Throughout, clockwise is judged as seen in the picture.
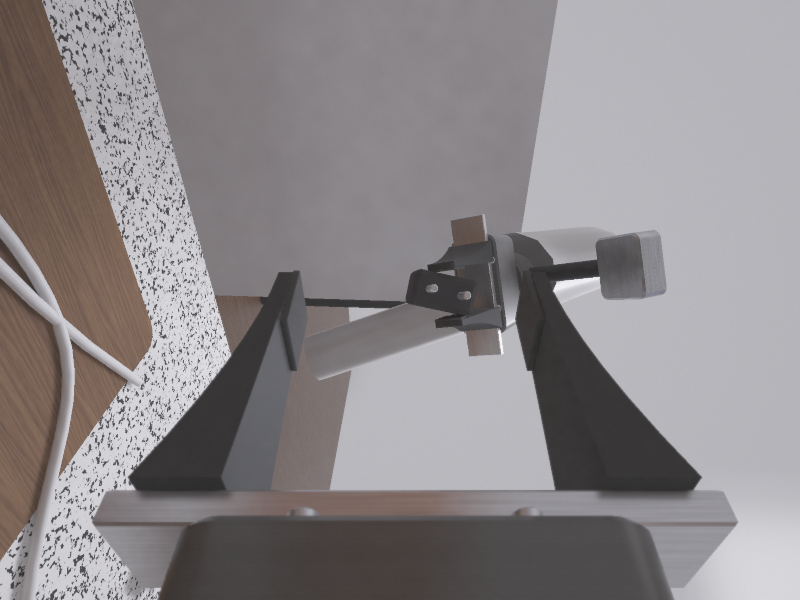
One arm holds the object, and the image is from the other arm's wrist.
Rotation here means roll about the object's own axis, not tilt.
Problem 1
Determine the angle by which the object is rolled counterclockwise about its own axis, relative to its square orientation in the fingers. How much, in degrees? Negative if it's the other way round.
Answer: -20
